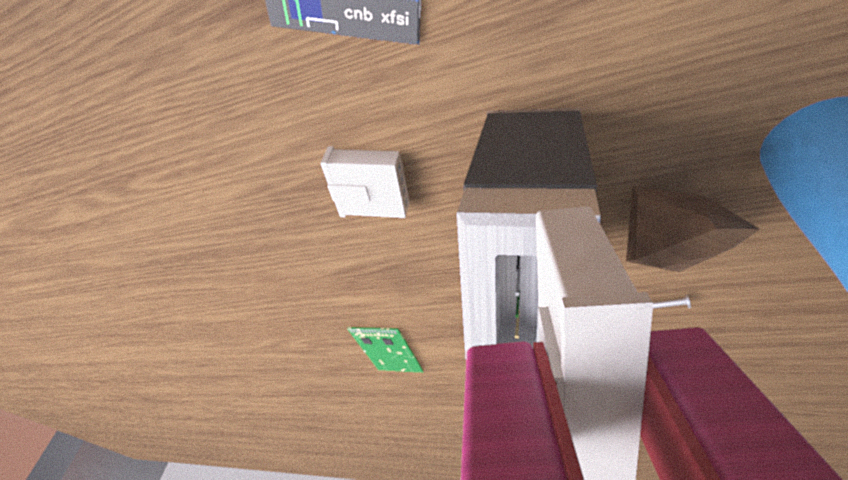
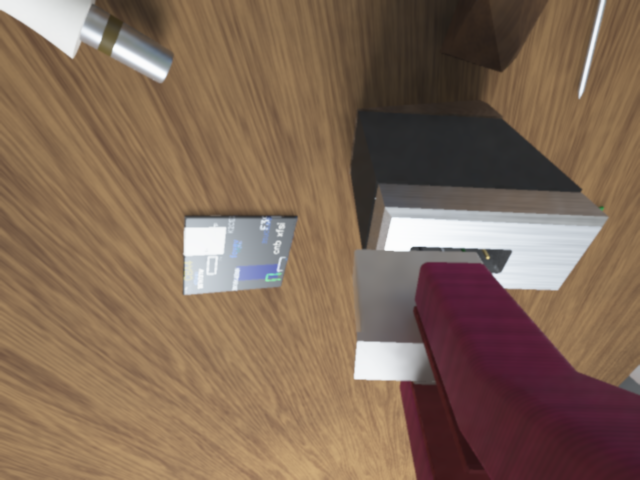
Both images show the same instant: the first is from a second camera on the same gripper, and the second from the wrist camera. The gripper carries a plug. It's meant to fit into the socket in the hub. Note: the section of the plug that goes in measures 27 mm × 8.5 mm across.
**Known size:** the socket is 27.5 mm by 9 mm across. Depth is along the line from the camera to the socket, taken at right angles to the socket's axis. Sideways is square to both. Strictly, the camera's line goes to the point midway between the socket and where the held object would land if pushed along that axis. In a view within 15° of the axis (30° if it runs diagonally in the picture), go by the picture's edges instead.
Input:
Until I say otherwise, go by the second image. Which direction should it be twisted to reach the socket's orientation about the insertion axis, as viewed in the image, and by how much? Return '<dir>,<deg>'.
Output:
clockwise,3
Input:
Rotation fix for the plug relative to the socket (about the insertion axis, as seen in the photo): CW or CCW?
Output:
CW
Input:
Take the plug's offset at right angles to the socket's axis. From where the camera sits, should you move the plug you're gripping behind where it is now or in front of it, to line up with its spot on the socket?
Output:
Behind
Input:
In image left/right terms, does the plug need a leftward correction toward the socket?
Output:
No
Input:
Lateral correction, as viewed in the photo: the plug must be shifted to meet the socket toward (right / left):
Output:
Right
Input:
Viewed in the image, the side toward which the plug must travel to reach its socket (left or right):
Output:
Right
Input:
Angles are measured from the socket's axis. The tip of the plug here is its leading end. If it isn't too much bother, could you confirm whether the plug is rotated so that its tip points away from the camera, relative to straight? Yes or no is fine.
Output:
Yes
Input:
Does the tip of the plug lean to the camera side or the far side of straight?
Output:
It leans to the far side, by 8°.
